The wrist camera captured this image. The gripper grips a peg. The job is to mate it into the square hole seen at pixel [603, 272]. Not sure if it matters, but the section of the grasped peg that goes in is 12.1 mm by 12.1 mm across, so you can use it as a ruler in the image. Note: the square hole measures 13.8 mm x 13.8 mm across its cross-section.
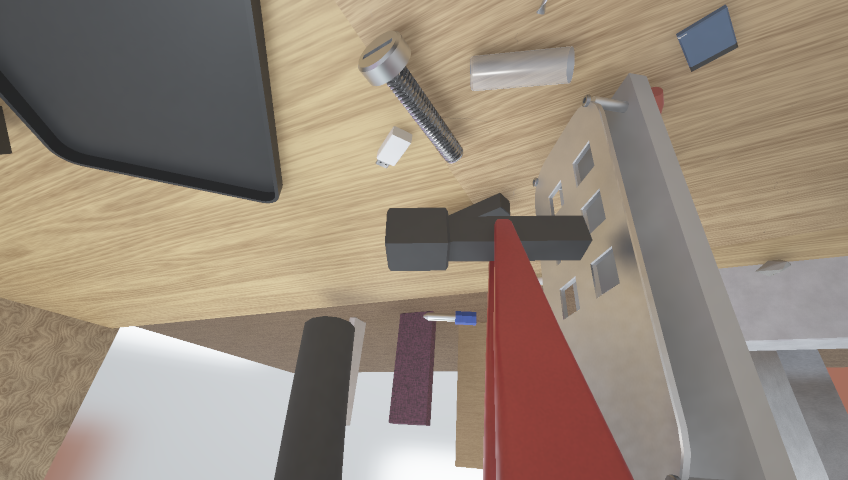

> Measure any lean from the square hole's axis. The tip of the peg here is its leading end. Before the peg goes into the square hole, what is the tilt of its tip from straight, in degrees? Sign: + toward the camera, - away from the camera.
+4°
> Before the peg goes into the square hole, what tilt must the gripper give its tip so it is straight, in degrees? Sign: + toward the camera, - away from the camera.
-4°
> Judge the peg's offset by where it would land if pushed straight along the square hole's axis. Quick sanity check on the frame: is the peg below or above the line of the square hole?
Above
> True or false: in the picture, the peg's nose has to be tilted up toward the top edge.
False
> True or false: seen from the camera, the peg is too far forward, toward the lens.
False
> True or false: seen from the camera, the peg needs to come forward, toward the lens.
True
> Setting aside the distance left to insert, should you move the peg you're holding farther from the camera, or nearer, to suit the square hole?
Nearer
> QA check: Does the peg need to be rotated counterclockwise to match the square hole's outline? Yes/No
No
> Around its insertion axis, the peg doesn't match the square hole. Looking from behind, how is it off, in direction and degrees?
Counter-clockwise by 9°
